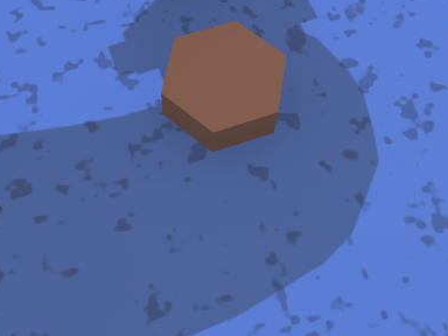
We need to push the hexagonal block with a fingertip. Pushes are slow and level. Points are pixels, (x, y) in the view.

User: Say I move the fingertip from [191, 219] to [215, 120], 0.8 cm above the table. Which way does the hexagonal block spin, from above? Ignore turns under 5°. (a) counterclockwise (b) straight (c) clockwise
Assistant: b
